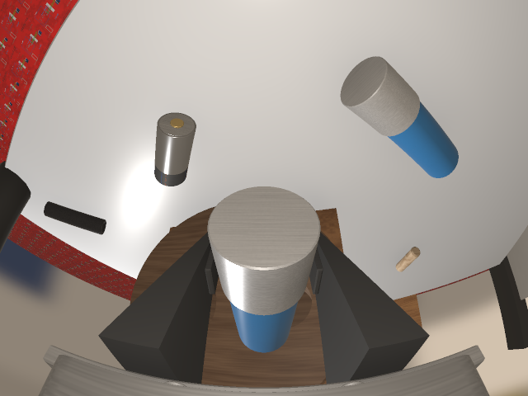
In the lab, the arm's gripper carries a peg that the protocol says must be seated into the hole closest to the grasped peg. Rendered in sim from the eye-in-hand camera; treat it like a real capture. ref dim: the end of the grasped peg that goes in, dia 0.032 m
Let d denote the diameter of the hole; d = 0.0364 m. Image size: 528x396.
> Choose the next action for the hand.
Swing the peg's tail end 13.4 degrees left and 10.8 degrees down in the image, pivoting on its tip. Shift the peg 12.2 mm right and 19.6 mm up in the image. Then guide it straight in.
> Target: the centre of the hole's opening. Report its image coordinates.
(285, 302)
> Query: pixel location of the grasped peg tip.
(264, 328)
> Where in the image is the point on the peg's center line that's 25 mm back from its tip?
(264, 314)
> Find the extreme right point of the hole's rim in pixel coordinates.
(311, 299)
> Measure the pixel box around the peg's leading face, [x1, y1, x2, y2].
[238, 306, 289, 352]
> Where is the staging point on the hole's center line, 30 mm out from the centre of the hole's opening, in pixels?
(276, 290)
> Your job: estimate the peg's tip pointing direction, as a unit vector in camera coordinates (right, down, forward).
[0.00, 0.75, 0.66]
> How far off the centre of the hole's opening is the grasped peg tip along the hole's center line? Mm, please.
11.0 mm
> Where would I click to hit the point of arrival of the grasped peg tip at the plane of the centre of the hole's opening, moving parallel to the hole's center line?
(267, 331)
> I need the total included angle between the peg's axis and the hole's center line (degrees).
17.3
